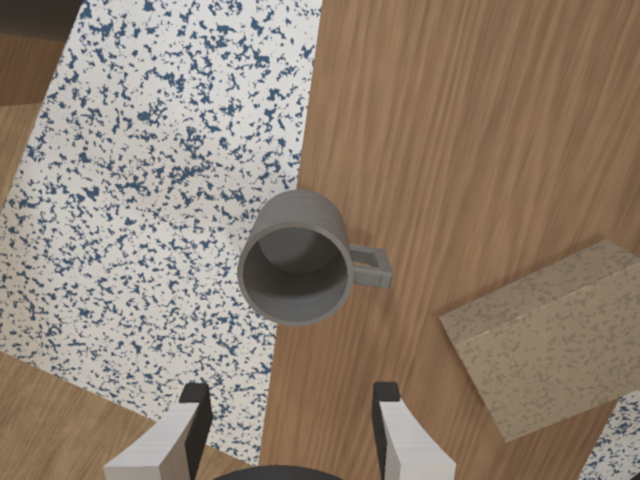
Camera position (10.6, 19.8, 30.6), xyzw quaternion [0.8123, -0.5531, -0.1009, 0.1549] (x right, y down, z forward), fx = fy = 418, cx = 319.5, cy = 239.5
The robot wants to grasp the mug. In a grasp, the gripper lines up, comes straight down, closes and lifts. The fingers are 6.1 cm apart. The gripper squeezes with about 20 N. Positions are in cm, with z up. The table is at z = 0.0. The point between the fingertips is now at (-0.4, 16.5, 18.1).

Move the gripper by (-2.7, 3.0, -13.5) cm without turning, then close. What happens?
It's held firmly, and lifts cleanly.

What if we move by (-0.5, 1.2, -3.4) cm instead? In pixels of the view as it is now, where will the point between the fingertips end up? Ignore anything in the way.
(268, 349)

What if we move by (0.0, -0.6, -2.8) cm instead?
(308, 358)

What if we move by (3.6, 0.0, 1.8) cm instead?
(329, 357)
